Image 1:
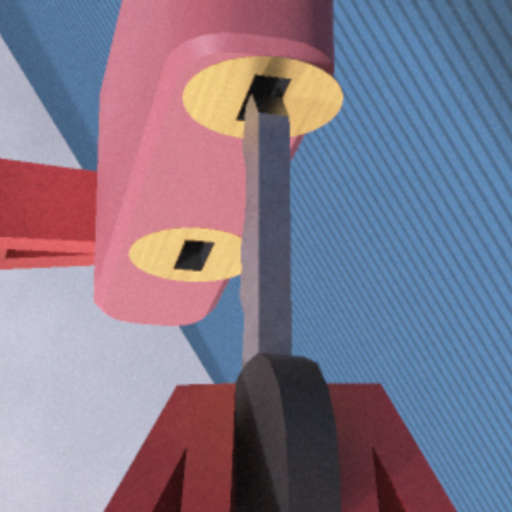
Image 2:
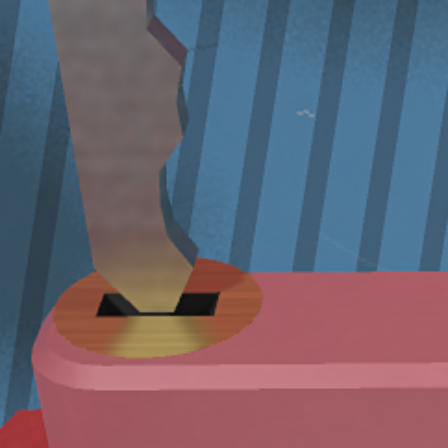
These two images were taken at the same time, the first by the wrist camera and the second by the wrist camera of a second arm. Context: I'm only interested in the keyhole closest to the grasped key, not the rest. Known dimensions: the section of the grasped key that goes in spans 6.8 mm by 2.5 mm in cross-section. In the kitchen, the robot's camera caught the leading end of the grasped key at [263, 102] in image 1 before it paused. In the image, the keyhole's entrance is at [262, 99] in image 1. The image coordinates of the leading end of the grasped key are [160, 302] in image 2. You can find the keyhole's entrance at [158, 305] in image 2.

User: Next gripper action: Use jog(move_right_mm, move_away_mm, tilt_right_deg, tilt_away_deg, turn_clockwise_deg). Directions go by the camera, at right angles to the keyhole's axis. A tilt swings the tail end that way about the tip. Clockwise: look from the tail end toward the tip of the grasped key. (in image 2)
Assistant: jog(-0.1, -0.1, 0, 0, 0)
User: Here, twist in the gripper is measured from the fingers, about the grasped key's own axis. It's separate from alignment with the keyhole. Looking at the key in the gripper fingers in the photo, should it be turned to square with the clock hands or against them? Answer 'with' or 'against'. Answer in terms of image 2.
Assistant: against
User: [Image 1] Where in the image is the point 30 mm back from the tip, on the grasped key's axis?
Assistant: [265, 462]
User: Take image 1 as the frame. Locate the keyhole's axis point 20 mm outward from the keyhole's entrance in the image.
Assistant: [263, 333]
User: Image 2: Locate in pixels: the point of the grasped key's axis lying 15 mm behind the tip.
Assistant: [126, 68]
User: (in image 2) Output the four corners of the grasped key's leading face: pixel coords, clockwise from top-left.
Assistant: [146, 292], [179, 292], [173, 311], [140, 312]
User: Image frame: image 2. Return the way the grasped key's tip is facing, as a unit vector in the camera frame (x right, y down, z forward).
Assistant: [-0.01, 0.81, 0.59]
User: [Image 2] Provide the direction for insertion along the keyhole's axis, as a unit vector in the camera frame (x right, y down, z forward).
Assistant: [-0.01, 0.81, 0.59]
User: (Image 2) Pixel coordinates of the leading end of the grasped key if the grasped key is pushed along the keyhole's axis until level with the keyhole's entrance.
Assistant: [160, 304]
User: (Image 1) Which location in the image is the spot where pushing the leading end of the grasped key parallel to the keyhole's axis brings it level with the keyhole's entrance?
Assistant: [263, 100]
